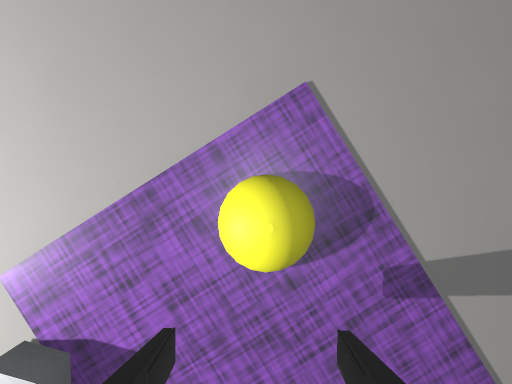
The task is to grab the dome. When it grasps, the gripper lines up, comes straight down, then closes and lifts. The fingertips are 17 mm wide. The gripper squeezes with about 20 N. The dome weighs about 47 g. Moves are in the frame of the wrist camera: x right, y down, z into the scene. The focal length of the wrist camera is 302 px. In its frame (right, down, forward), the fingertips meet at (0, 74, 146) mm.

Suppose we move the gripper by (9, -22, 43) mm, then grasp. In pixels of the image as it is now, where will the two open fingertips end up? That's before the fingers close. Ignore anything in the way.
(208, 275) and (333, 276)

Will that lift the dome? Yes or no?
No
